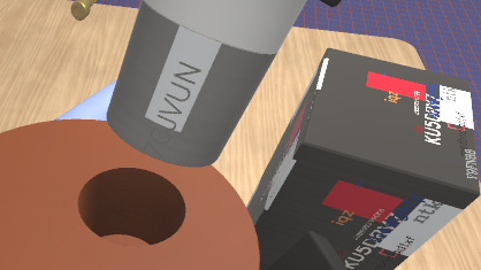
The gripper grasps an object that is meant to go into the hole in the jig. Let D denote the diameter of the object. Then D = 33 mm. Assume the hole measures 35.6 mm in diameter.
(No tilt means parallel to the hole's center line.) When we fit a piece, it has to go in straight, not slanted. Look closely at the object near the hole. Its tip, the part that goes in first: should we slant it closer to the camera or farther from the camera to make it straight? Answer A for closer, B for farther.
B
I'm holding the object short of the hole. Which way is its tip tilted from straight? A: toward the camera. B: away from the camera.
A
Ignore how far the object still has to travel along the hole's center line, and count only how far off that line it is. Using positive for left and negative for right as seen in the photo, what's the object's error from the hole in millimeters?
-5.2 mm
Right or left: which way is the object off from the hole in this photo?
It's off to the right.
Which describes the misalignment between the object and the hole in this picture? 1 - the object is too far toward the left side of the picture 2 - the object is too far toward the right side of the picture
2
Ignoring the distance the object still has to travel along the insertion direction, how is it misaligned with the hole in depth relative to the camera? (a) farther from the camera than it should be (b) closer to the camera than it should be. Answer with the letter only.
a
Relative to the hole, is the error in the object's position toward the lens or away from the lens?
Away from the lens
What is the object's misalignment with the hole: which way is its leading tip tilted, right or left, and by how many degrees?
Left, 11 degrees
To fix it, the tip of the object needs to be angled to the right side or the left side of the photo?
It needs to be angled to the right side.
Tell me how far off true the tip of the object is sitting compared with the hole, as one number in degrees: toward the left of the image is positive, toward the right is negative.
11°
